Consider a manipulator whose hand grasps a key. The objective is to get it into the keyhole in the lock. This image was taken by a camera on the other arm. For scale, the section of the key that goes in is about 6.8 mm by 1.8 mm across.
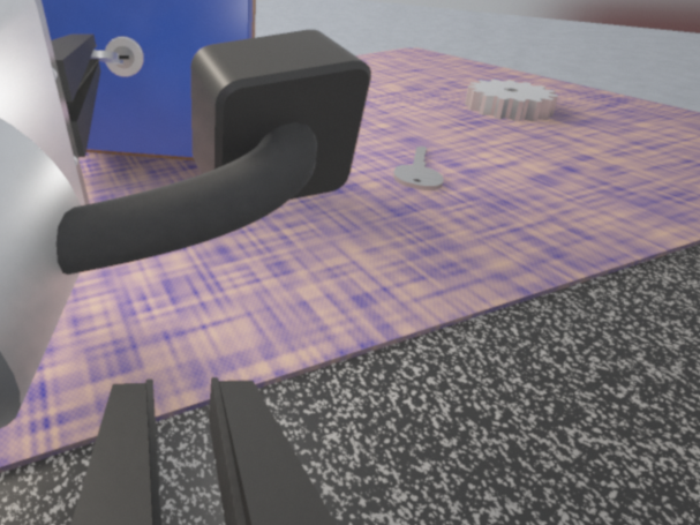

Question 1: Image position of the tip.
(120, 62)
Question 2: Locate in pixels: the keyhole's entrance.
(123, 57)
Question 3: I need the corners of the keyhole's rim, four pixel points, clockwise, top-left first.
(116, 55), (129, 55), (129, 59), (117, 59)
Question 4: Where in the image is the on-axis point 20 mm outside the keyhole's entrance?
(111, 67)
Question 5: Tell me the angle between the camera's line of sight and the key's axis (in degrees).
19°
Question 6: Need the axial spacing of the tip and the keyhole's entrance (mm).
6.9 mm
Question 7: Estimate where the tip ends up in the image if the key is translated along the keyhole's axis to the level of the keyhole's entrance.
(124, 59)
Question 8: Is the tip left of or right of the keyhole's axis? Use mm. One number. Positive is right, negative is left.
0.9
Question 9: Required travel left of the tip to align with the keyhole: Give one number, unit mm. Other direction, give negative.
0.9
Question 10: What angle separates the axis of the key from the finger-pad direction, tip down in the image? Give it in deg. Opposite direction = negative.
30
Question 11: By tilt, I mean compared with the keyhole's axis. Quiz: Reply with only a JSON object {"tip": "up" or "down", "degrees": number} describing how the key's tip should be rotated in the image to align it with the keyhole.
{"tip": "up", "degrees": 19}
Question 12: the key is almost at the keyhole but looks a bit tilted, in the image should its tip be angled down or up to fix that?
its tip should be angled up.
